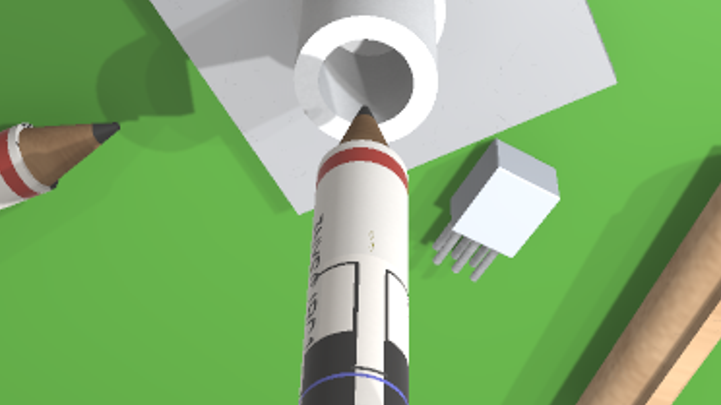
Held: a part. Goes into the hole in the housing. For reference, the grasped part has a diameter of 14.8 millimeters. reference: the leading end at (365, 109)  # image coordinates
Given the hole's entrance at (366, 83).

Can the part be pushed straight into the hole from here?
Yes. It's lined up and straight, so guide it straight in.
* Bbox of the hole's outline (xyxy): [318, 39, 413, 125]
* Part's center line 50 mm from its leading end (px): (357, 301)
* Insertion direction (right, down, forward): [-0.01, -0.76, 0.65]
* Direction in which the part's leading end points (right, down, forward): [-0.01, -0.76, 0.65]
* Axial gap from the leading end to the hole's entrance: 8.5 mm
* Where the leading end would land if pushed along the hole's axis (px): (366, 82)
